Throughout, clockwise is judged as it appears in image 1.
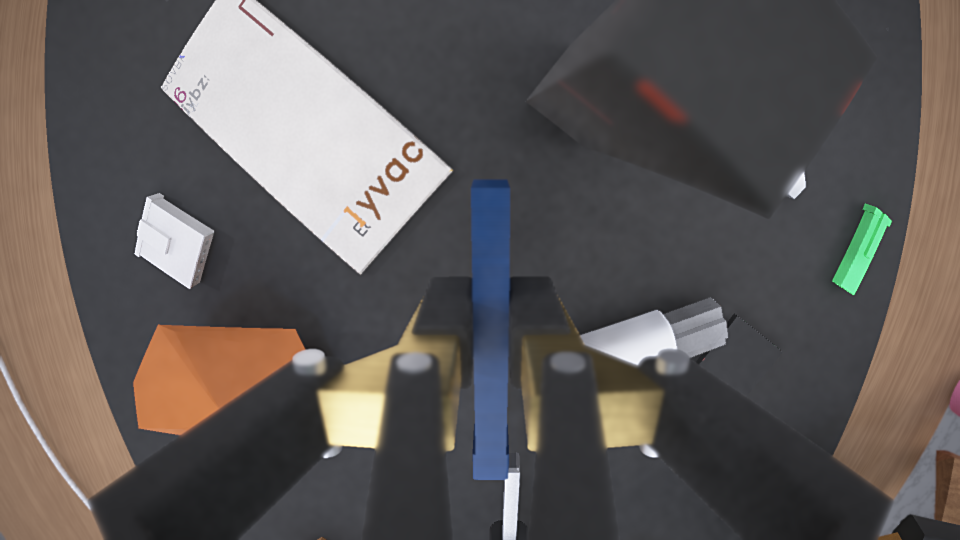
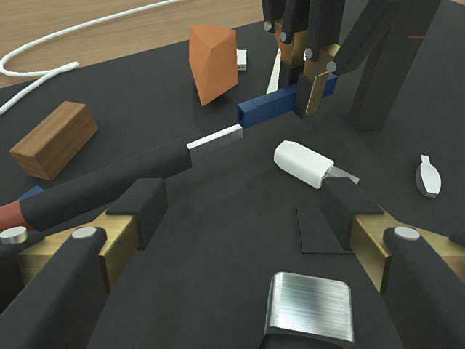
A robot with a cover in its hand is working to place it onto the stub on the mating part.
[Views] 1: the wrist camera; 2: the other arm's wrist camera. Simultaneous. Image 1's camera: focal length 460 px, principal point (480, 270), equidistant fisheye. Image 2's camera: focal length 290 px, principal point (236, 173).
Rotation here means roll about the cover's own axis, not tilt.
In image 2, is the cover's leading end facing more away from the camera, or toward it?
Toward

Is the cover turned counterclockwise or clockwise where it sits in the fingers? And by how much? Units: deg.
0°
